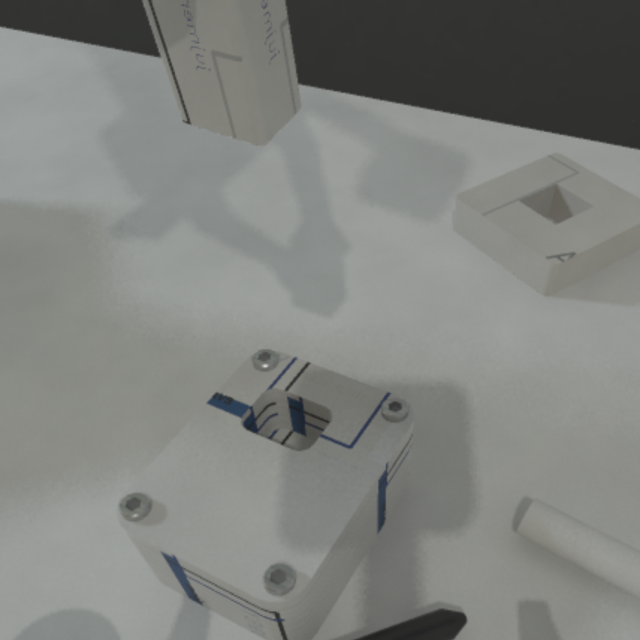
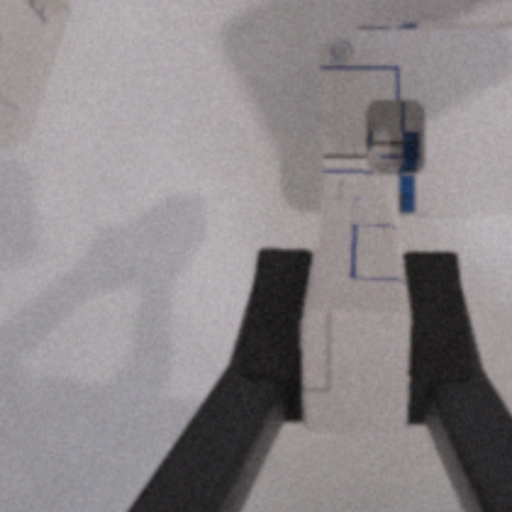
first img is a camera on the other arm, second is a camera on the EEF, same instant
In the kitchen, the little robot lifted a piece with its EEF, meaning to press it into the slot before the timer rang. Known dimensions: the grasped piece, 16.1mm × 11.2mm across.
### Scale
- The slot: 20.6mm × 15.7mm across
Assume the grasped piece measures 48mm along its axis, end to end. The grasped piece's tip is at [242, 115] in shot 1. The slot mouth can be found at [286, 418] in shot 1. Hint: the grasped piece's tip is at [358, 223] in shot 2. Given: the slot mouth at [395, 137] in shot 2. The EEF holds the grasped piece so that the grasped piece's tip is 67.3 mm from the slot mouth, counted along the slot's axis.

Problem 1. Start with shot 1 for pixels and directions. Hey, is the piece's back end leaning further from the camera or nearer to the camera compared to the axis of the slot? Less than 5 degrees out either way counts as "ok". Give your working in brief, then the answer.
If it were straight, the piece would be seen about 68° from end-on
It's seen about 61° from end-on
Its back end leans 68 - 61 = 7° nearer to the camera, so its leading end points further from the camera
Answer: Nearer

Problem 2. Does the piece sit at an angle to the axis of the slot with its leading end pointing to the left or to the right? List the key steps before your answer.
Leading end at [242, 115]
10 mm back along its center line: [223, 38]
If it were straight, that would be at [228, 33]
The difference has a component of 6.0 px to the left
At about 7.33 px/mm, that's 6.0 / 7.33 = 0.8 mm
Its back end leans asin(0.8 / 10) = 5° that way, so its leading end points to the right
Answer: Right

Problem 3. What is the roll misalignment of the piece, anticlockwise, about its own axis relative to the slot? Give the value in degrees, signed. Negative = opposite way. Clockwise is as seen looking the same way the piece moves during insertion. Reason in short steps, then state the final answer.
Across its leading end, its midline runs from [203, 104] to [283, 127]
Matched to the slot, that would run from [202, 105] to [284, 126]
So it's rolled about 2° clockwise
Answer: -2

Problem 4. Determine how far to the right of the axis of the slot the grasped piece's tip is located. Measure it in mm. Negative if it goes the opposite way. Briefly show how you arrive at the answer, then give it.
Leading end at [242, 115], slot at [286, 418]
Gap along the axis ≈ 67.3 mm
Pushed straight in, it lands at [292, 420]
Its miss has a component of 5.5 px to the right
Scale that way ≈ 4.01 px/mm
Offset = 5.5 / 4.01 = 1.4 mm
Answer: 1.4

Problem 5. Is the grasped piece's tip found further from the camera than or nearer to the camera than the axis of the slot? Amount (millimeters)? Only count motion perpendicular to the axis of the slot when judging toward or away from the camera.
Nearer, 0.9 mm

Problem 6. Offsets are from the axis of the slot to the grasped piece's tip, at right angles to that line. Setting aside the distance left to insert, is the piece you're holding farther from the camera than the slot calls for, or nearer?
Nearer
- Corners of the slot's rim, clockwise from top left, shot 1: [269, 384], [338, 411], [305, 455], [235, 425]
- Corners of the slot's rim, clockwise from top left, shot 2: [365, 99], [425, 99], [425, 175], [366, 174]
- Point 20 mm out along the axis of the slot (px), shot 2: [388, 158]
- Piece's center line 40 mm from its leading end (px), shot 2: [356, 344]
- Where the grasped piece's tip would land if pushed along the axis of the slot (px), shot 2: [394, 132]

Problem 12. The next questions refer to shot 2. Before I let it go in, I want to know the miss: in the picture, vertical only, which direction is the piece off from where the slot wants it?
Up
